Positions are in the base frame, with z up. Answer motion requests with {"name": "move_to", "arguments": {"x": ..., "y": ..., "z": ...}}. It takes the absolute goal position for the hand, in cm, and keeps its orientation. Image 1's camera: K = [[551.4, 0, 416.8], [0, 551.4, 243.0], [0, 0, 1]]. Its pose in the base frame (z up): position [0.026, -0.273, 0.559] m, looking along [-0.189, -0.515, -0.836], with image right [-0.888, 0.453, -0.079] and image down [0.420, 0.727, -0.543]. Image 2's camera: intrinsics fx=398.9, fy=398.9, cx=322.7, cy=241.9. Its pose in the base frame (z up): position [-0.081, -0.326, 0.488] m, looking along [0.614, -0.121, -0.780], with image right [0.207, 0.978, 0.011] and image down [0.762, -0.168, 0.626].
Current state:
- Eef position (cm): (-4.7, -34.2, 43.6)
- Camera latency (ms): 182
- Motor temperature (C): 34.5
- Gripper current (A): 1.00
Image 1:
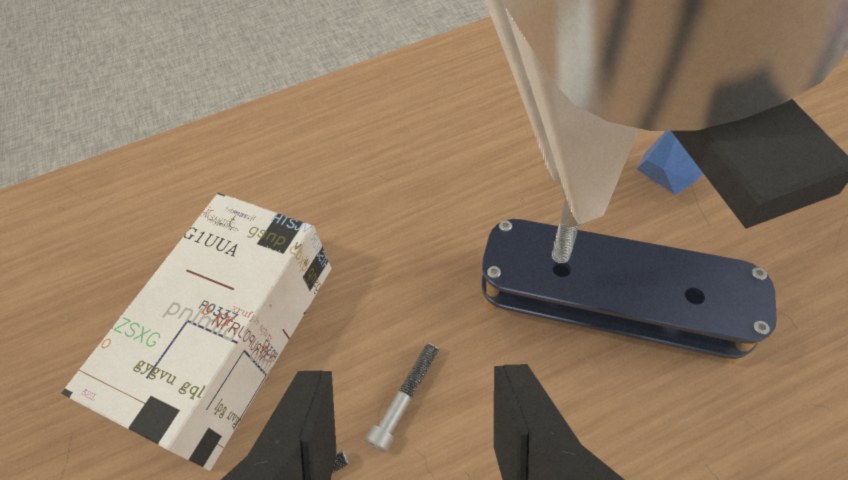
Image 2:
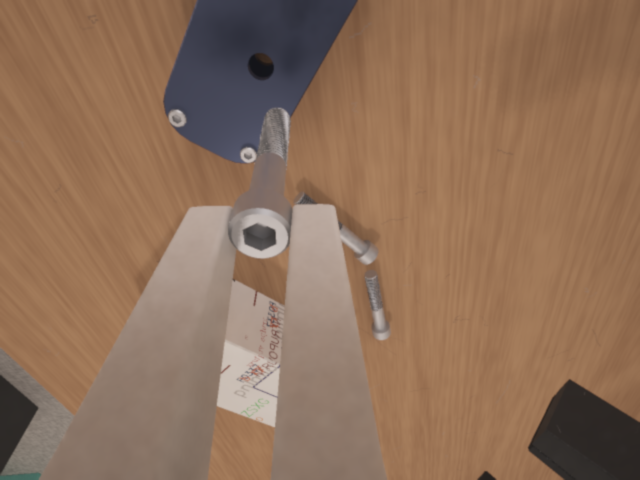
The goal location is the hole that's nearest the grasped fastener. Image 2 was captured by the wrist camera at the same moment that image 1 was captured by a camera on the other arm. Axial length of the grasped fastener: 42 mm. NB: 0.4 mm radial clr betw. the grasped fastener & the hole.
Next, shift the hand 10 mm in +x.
{"name": "move_to", "arguments": {"x": -3.7, "y": -34.2, "z": 43.6}}
